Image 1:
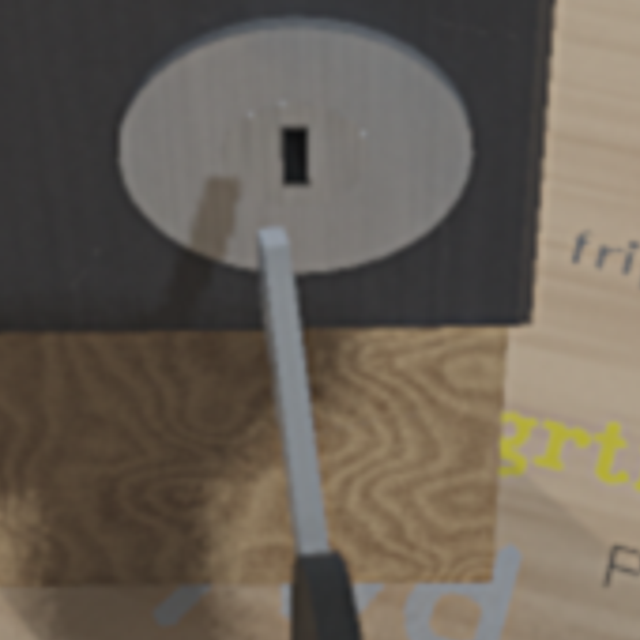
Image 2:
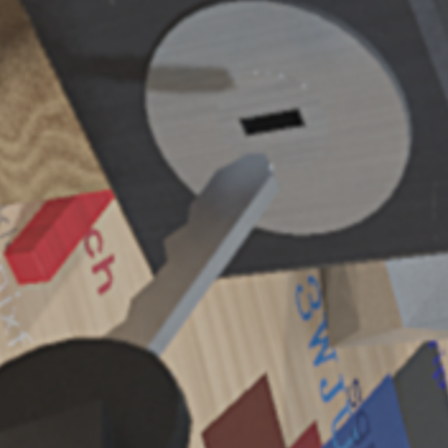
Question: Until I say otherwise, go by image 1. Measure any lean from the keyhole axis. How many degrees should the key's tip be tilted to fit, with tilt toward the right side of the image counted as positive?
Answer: 7°
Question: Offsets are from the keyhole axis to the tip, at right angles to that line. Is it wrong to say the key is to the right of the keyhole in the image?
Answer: Yes
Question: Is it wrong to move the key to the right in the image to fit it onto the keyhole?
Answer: No
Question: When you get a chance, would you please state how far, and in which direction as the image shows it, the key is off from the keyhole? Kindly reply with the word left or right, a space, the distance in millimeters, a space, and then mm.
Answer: left 2.2 mm
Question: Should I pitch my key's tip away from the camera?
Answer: Yes.
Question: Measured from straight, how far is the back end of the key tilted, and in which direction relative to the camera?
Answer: 14°, away from the camera
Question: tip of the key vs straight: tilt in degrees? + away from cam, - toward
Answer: -14°
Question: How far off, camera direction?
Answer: 3.8 mm too close to the camera.
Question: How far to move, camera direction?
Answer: 3.8 mm away from the camera.
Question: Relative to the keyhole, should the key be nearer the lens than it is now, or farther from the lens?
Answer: Farther
